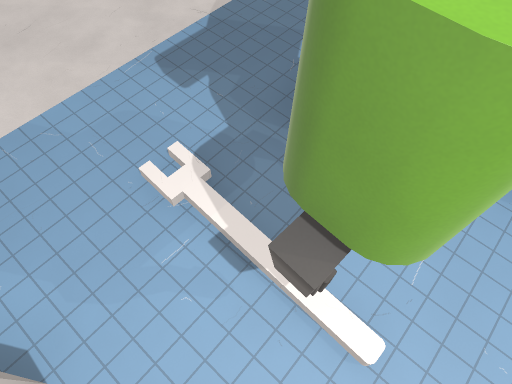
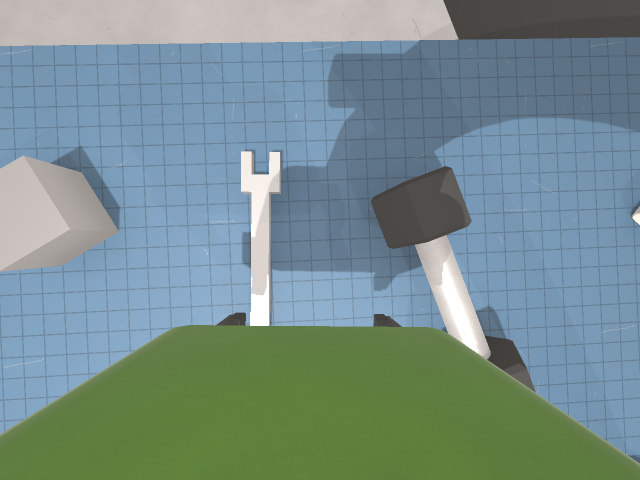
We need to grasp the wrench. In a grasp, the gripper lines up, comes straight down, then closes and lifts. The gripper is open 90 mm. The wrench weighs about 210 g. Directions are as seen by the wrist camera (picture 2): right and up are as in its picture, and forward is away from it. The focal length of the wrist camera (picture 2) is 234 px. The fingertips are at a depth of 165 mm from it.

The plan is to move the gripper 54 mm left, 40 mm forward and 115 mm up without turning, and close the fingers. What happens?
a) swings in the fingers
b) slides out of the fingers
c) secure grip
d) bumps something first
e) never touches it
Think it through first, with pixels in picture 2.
Open fingertips: (197, 173) and (301, 176)
Their height above the table: 4 mm
Way in: clear.
The fingers overlap it by 5 mm from their tips.
Width at the pads: 33 mm
Once gripped, the pads press on it about 5° from head-on.
Weight: about 210 g
Center of mass: (261, 246), 62 mm horizontally from the middle of where it's gripped
The pads can hold that.
Answer: c

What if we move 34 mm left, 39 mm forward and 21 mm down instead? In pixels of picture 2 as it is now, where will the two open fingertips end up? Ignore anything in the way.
(221, 330) and (325, 331)

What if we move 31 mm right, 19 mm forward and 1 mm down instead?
(293, 315) and (407, 316)

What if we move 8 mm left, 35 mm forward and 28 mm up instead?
(250, 274) and (355, 276)

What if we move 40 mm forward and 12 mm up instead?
(260, 292) and (363, 293)

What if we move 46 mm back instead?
(217, 354) and (393, 355)

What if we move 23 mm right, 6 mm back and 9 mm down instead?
(277, 338) and (409, 339)
